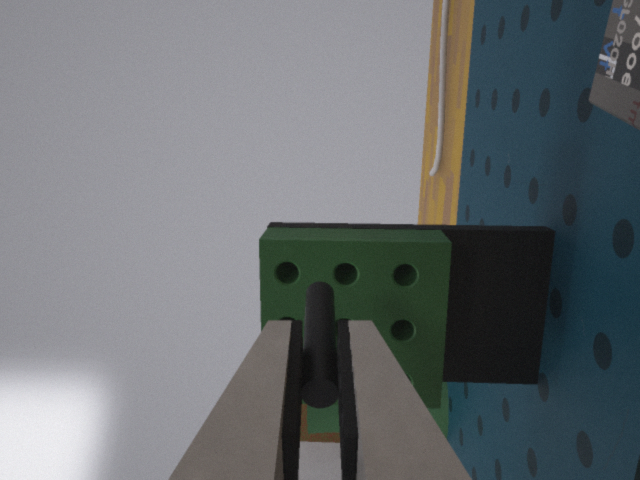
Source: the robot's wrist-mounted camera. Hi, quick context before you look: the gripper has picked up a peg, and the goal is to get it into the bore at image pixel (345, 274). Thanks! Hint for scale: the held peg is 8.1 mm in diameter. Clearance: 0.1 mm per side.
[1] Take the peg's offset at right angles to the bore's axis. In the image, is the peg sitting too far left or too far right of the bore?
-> Left
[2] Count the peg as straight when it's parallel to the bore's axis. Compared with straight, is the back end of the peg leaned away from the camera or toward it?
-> Away from the camera
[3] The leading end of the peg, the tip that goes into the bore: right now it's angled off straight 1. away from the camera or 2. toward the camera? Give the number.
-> 2
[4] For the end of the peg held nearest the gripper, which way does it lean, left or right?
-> right
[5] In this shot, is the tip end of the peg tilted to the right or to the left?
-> It's tilted to the left.
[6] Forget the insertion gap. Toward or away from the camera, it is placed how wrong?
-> Too much toward the camera
